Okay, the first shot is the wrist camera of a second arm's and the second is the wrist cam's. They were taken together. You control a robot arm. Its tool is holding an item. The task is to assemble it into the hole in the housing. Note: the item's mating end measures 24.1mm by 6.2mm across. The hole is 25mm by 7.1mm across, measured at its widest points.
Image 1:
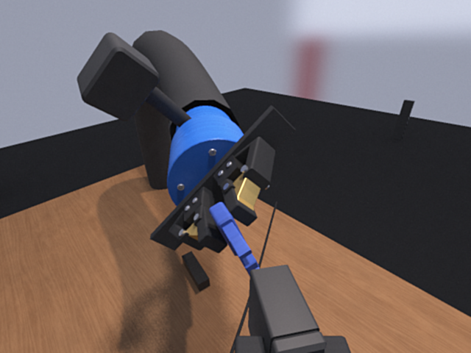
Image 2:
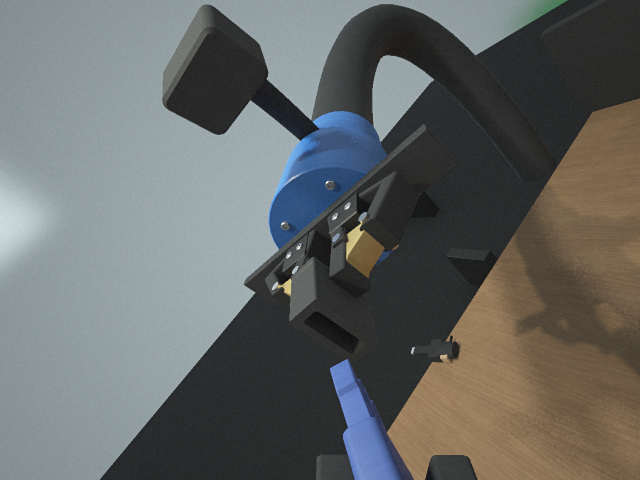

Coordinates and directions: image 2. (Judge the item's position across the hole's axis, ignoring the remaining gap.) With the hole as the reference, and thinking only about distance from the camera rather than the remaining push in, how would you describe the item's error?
Further from the camera than the target

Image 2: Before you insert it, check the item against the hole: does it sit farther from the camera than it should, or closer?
Farther

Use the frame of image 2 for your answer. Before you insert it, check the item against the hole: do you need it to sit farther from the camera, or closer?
Closer

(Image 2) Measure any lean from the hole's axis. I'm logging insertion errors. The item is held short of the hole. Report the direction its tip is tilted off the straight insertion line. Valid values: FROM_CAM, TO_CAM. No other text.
FROM_CAM

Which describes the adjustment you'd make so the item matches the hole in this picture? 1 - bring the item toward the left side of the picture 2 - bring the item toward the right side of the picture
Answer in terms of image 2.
1

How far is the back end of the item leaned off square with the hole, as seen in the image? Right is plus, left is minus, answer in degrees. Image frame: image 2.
9°

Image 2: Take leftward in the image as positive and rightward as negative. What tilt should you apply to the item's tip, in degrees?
-9°

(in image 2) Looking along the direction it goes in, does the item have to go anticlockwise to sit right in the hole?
Yes

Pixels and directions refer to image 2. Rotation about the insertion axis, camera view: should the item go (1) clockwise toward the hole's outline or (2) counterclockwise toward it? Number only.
2

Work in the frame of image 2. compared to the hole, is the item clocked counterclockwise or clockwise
clockwise

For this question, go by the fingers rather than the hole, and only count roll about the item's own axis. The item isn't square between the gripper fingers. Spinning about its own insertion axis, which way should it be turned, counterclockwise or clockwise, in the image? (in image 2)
clockwise

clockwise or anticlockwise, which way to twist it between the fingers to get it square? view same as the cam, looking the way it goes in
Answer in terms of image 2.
clockwise
